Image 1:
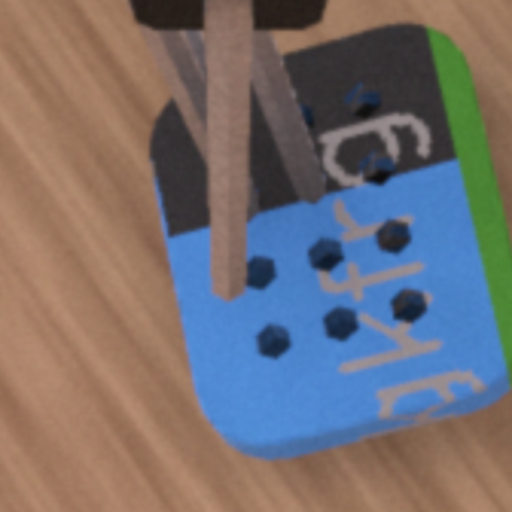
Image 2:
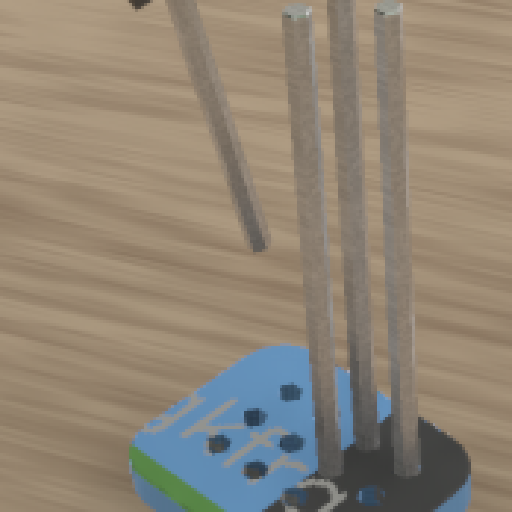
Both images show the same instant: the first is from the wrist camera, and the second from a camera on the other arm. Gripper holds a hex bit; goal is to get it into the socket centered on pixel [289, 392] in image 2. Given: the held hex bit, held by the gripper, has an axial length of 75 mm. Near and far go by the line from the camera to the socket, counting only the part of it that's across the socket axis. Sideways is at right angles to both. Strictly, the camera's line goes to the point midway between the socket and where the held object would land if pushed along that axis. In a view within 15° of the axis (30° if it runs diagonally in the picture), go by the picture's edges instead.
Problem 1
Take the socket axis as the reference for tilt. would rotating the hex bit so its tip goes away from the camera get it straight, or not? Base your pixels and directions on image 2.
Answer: no

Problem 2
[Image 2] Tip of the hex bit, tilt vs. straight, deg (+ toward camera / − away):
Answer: -8°

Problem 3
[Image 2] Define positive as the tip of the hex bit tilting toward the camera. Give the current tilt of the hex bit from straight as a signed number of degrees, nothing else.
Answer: -8

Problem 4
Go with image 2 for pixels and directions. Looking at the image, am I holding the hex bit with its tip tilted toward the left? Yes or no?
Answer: No

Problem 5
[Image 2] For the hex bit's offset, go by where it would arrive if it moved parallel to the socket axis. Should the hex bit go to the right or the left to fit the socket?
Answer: It should go to the right.

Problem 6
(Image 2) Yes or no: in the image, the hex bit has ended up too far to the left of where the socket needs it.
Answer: Yes

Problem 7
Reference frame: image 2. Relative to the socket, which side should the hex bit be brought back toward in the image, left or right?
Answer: Right

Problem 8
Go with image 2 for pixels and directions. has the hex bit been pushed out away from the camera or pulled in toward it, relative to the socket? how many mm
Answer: pushed out away from the camera, 2.8 mm

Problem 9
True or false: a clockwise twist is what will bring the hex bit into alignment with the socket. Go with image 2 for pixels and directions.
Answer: False

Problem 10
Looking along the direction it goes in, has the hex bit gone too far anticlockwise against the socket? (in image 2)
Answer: No
